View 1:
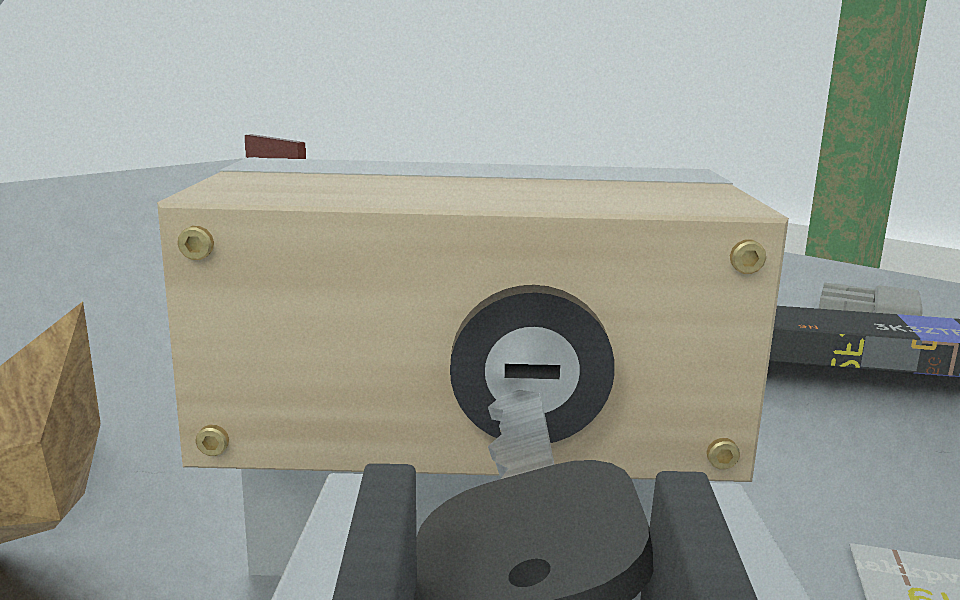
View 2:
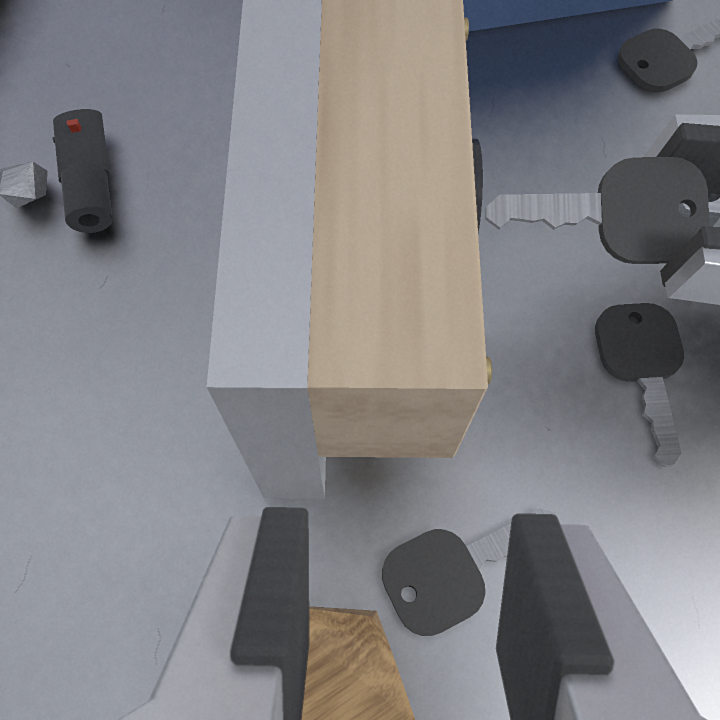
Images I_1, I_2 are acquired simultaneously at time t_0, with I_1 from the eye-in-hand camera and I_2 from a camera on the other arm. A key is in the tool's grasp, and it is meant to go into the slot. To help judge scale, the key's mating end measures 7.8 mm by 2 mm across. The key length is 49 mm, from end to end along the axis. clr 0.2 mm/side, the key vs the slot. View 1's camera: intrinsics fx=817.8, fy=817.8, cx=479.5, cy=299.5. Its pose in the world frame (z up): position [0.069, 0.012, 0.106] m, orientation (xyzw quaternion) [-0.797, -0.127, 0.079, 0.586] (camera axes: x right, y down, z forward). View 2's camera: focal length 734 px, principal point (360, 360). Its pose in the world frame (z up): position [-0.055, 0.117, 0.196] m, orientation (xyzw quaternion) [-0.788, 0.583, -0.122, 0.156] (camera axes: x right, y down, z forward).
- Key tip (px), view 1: (513, 398)
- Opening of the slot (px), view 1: (532, 371)
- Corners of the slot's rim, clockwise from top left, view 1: (504, 363), (560, 364), (559, 379), (504, 377)
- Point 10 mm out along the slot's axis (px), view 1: (535, 400)
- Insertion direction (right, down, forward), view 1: [0.01, -0.30, 0.95]
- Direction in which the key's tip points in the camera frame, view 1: [0.00, -0.27, 0.96]
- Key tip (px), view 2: (485, 213)
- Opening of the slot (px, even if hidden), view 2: (473, 195)
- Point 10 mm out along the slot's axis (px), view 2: (518, 195)
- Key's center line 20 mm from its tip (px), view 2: (575, 211)
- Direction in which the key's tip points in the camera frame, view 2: [-1.00, 0.01, 0.01]
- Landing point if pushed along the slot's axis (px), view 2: (472, 213)
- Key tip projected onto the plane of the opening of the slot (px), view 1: (512, 389)

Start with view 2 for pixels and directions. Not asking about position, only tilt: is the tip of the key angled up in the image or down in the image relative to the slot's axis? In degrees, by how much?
1.6° down

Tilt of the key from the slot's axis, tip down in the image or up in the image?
Down

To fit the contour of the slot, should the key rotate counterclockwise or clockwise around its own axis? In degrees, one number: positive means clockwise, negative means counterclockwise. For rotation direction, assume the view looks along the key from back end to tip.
18.3

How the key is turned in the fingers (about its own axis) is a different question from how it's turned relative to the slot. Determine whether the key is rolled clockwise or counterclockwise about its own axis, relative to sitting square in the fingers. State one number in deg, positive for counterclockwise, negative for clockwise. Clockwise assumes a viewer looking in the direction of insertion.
18.3

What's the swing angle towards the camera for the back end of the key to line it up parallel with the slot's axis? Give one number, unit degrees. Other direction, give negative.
-0.8

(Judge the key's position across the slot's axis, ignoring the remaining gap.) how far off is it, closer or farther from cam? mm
farther, 0.8 mm

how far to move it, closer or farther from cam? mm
closer, 0.8 mm
